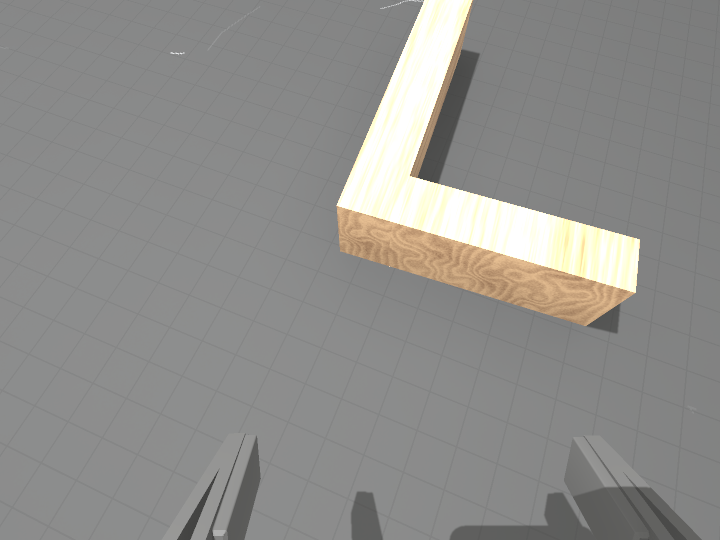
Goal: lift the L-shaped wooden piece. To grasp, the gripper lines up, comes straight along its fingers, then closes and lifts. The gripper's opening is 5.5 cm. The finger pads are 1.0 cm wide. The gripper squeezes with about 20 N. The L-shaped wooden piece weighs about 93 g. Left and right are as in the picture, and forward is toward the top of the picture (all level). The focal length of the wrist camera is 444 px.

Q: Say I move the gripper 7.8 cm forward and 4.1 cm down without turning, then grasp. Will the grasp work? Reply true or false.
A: false

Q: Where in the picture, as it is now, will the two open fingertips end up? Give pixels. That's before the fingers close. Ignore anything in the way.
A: [305, 209] and [468, 211]

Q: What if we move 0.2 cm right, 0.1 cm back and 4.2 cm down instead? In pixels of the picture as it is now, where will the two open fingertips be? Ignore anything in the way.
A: [298, 467] and [508, 468]

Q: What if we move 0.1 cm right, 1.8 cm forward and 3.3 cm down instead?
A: [295, 387] and [504, 388]

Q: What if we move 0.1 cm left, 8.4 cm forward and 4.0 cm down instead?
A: [302, 193] and [464, 194]

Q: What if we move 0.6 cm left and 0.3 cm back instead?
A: [221, 475] and [534, 476]
